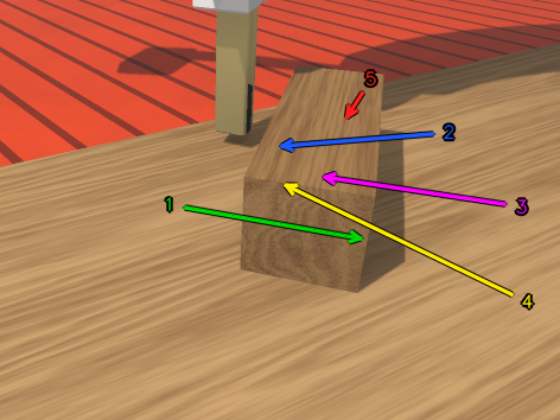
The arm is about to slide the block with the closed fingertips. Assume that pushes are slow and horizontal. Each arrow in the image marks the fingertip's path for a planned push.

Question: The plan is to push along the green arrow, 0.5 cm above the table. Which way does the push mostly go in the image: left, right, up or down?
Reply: right

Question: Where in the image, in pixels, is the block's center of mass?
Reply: (321, 159)

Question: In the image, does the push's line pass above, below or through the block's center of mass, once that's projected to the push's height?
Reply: Below it

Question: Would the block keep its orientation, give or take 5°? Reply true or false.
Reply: false
